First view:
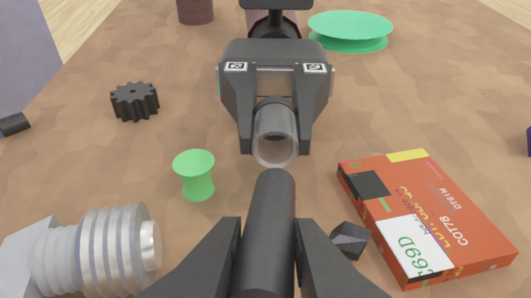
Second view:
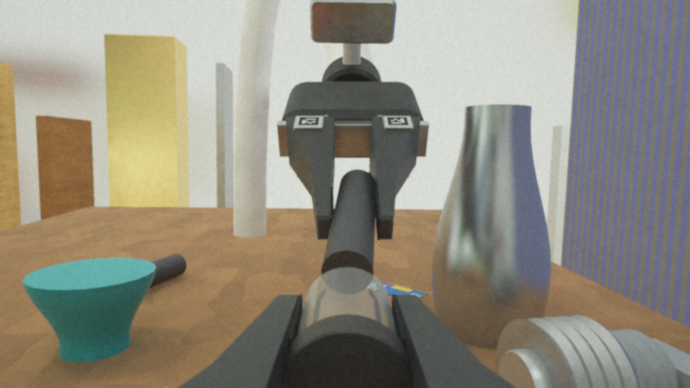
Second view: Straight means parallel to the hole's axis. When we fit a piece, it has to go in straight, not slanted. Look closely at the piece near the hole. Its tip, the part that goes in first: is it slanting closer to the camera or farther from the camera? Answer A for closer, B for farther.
B

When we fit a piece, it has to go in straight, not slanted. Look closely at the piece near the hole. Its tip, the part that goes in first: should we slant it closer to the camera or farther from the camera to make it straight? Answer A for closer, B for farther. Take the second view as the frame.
A

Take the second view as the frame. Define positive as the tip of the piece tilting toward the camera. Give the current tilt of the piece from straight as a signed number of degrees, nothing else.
-13.5

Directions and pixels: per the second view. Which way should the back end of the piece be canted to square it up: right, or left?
It should be canted left.

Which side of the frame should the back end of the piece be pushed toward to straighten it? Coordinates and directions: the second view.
Left
